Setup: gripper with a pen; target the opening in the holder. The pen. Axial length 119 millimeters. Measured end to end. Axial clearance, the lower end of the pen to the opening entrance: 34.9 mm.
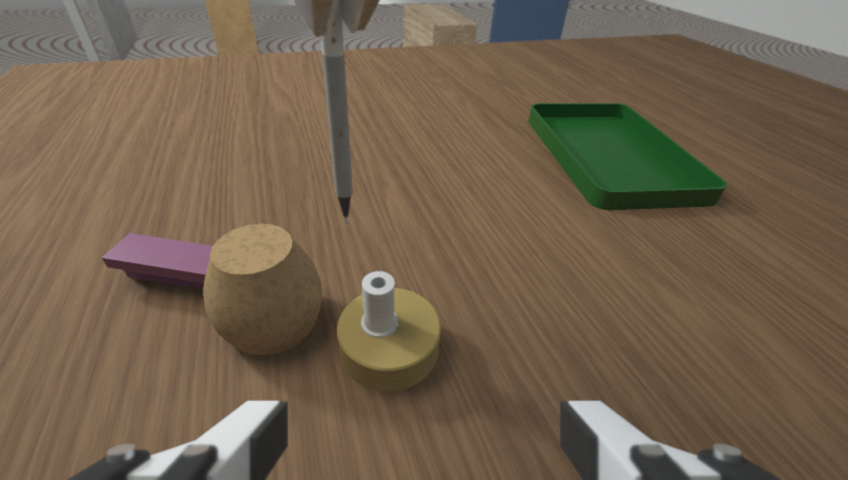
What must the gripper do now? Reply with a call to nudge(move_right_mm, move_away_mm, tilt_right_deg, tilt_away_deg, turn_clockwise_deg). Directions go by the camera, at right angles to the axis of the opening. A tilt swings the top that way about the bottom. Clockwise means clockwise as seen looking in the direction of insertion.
nudge(12.9, -3.7, -1, 0, 0)

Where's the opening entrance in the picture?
[378, 282]

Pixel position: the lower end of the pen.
[346, 223]

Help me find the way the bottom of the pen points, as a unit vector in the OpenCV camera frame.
[-0.06, 0.77, 0.63]

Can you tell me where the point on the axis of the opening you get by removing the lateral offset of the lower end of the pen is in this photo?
[376, 226]

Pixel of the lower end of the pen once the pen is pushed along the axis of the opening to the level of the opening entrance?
[351, 279]
